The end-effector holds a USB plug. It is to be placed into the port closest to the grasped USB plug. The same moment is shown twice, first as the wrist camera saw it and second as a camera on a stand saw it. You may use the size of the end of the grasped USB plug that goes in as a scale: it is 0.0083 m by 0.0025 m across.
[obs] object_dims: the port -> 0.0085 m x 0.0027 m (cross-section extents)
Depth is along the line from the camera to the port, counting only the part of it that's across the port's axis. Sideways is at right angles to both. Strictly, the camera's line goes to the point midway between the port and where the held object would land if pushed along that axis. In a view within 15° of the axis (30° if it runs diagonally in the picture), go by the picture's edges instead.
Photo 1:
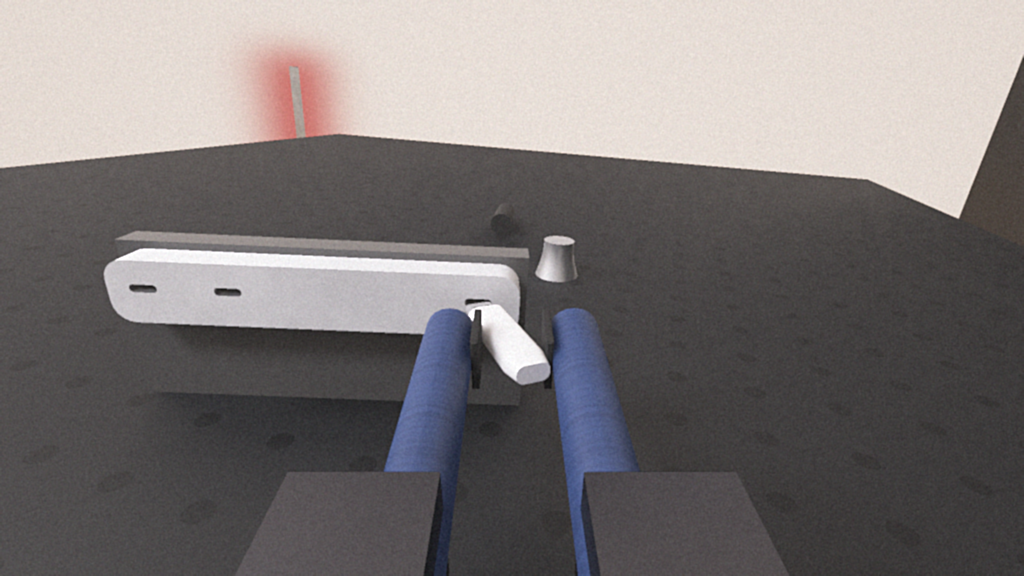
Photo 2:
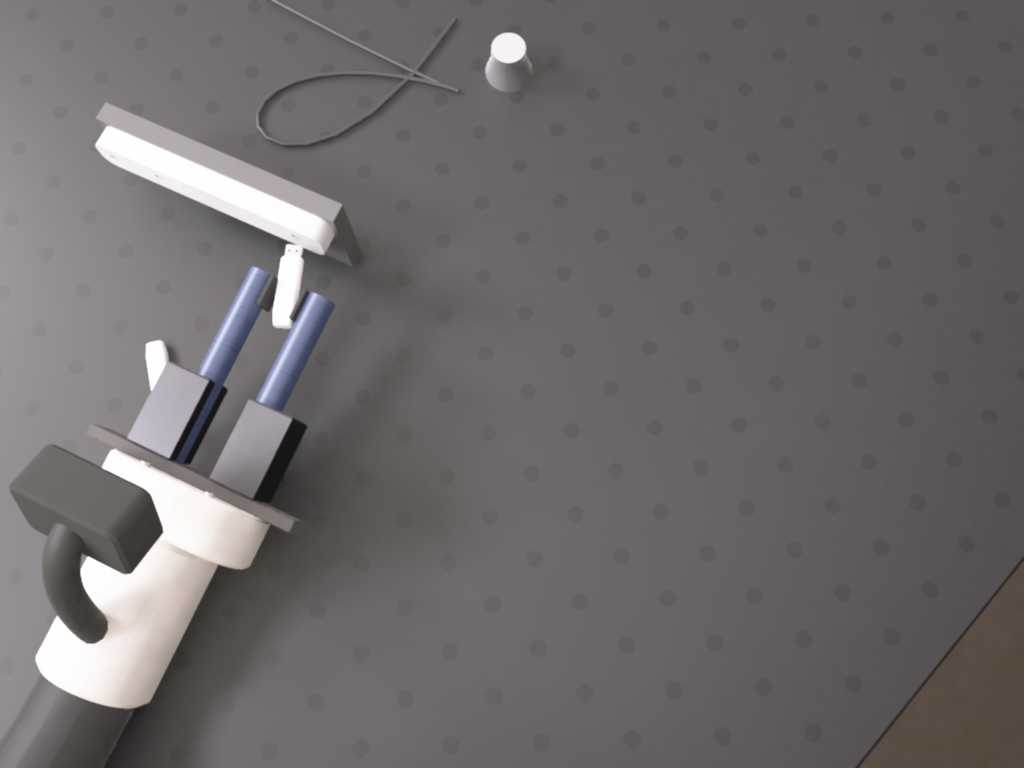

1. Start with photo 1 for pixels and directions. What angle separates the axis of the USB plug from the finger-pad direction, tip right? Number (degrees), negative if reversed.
-21
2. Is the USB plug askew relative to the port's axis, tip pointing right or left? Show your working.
Tip at (478, 306)
30 mm back along its center line: (514, 349)
If it were straight, that would be at (471, 356)
The difference has a component of 41.6 px right
At about 4.01 px/mm, that's 41.6 / 4.01 = 10.4 mm
Its rear end leans asin(10.4 / 30) = 20° that way, so its tip points left
Answer: Left
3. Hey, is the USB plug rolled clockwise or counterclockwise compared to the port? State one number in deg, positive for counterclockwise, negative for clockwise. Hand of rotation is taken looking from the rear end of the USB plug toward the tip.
+3
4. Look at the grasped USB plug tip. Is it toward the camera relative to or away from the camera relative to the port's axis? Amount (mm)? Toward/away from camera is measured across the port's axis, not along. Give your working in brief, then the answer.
Photo 1: tip at (478, 306), port at (477, 302)
Photo 2: tip at (294, 245), port at (298, 238)
Let g be the gap along the axis, d the offset away from photo 1's camera, and s the offset to the right in photo 1
s ≈ 0.3 mm
In photo 1 it looks 1.1 mm out along the axis: 0.41 g + 0.91 d = 1.1
In photo 2 it looks 4.1 mm out along the axis: 0.96 g + 0.25 d - 0.07 s = 4.1
Solving: g = 4.5 mm, d = -0.8 mm
Answer: 0.8 mm toward
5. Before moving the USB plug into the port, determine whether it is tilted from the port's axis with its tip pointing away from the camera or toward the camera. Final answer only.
Away
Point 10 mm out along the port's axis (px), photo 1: (475, 316)
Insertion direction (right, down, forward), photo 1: [0.00, -0.37, 0.93]
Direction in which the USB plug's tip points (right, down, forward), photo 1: [-0.36, -0.33, 0.87]
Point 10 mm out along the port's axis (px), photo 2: (289, 255)
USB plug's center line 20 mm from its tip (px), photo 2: (289, 283)
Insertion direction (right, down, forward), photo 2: [0.42, -0.88, 0.23]
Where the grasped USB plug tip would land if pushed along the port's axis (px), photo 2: (299, 238)
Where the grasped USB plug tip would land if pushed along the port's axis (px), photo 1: (479, 300)
